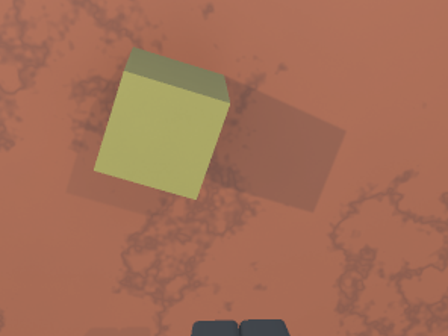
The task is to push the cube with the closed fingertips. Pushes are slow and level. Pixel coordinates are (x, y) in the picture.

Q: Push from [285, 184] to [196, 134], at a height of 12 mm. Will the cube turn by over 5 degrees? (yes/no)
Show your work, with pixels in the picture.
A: In the picture, it goes mostly left.
The center of mass is at [163, 119].
The push's line passes through the center of mass.
Pushing left, through the center of mass, slides it with almost no turn.
Answer: no
